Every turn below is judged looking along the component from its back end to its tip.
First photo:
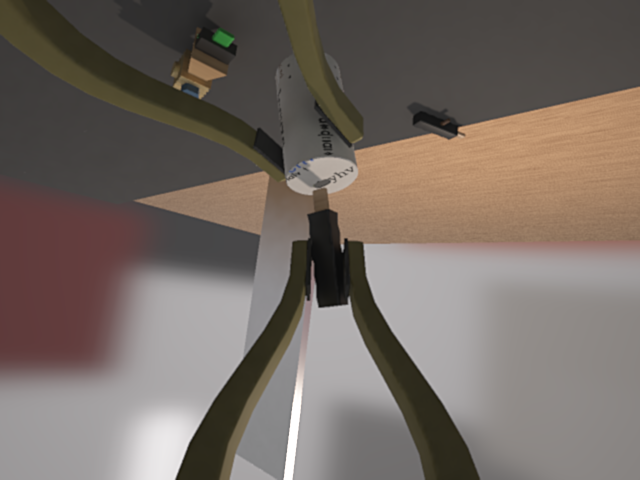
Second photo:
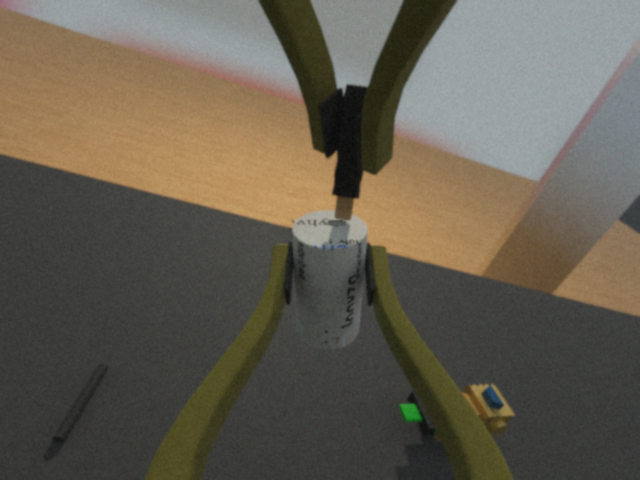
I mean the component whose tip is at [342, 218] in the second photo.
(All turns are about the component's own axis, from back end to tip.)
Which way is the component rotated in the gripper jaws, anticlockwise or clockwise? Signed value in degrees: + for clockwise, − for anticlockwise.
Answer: -28
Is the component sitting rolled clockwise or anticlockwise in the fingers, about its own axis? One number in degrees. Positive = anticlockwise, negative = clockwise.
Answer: +28
